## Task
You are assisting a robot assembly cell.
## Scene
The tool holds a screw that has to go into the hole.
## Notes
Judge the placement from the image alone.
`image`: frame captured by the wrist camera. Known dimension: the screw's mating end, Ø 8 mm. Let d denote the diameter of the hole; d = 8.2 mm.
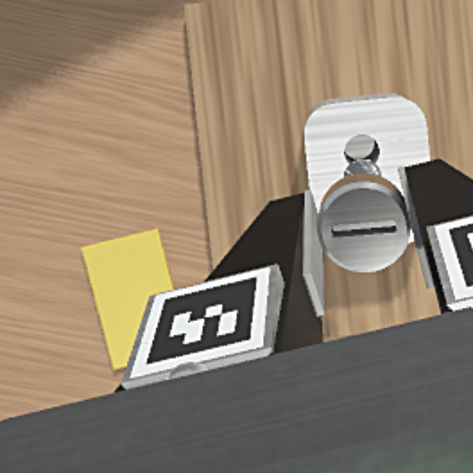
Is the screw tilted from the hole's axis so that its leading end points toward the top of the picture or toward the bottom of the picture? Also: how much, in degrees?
Up, 5°

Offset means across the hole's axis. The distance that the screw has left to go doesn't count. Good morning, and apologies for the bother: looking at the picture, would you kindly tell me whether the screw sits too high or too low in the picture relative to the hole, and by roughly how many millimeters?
Too low, by 2.1 mm

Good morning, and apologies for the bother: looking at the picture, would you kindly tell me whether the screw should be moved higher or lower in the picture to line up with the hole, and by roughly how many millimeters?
Higher, by 2.1 mm
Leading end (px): [362, 177]
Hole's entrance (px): [361, 152]
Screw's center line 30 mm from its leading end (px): [363, 224]
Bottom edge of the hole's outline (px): [361, 169]
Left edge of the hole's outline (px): [344, 152]
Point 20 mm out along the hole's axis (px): [367, 164]
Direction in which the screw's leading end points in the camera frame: [0.03, -0.14, 0.99]

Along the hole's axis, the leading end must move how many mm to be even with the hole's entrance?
Can't tell exactly when looking along the axis: about 21 to 40 mm. A side view would help.
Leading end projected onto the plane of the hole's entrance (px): [357, 161]
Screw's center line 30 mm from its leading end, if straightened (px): [372, 207]
